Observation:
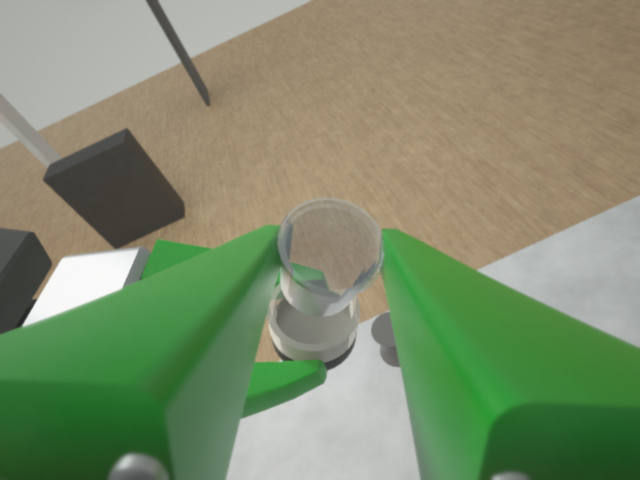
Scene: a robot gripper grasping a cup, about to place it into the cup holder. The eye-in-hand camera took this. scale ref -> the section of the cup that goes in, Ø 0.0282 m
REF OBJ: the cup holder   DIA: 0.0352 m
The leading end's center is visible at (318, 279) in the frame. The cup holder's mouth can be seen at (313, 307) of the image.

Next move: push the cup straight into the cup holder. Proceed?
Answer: Not yet. Tilt the cup's tail end 9 degrees to the left and 12 degrees further from the camera, pivoting on its leading end. Move the cup 7.7 mm further from the camera. Then slide it straight in.
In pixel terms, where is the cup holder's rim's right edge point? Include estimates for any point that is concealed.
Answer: (352, 306)
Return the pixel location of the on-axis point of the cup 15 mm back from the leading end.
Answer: (325, 261)
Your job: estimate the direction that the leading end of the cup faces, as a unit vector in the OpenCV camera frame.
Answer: [-0.17, 0.49, 0.86]
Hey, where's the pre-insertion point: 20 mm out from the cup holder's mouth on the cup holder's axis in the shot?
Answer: (312, 281)
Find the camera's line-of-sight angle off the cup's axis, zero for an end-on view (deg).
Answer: 26 degrees
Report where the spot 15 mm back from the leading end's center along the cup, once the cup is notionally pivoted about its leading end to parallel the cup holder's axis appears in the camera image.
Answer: (318, 254)
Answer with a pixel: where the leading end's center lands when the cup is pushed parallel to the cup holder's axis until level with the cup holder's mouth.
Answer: (318, 323)
